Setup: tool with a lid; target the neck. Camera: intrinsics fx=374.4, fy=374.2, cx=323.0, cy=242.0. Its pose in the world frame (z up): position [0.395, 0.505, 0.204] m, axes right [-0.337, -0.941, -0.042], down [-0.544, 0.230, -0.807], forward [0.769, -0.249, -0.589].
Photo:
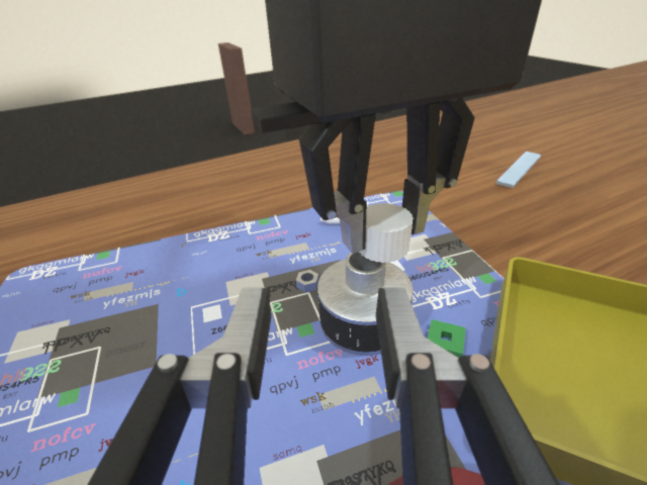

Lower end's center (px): (382, 246)
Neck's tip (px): (365, 260)
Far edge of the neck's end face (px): (366, 248)
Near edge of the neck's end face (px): (364, 273)
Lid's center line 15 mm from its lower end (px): (384, 225)
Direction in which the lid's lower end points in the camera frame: [0.04, 0.81, 0.59]
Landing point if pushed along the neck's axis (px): (382, 259)
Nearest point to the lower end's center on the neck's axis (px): (366, 246)

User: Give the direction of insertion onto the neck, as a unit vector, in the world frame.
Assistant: [0.00, 0.00, -1.00]

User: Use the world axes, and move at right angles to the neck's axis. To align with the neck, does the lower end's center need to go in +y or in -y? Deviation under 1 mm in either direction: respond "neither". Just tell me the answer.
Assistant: +y

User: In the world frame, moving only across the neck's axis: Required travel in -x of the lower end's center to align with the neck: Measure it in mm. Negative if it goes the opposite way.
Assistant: -3.5

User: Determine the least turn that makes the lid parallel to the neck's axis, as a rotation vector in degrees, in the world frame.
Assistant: [0, 0, 0]

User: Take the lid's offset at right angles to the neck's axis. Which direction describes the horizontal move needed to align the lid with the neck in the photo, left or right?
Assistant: Left

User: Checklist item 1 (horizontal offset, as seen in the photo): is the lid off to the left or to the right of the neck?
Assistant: Right

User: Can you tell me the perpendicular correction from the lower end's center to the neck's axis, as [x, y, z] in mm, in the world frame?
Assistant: [3.5, 9.8, 0.0]
